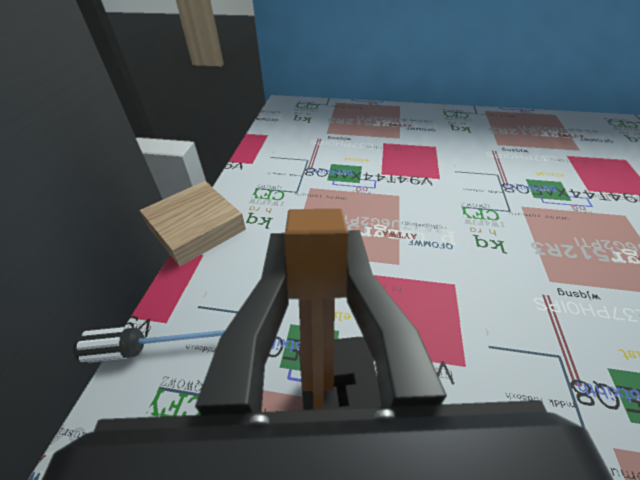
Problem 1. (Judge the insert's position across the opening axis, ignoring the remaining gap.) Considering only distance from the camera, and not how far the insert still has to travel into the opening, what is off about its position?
It is too close to the camera
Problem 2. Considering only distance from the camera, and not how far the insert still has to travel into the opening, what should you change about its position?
Move it farther from the camera
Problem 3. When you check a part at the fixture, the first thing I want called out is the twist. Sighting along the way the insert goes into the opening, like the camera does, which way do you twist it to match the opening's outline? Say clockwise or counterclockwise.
counterclockwise
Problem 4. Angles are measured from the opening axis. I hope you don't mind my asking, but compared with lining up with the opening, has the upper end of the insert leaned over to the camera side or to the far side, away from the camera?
Far side
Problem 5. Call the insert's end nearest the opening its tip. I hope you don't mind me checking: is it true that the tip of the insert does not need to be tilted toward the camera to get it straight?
Yes
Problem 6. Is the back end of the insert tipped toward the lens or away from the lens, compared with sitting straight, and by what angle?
Away from the lens, 19°
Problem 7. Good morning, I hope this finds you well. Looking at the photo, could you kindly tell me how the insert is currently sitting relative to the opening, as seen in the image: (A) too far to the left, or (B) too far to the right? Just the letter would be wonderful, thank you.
A
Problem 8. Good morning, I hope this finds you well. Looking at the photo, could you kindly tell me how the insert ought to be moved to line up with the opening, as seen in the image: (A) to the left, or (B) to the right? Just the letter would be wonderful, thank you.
B
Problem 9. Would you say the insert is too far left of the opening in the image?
Yes
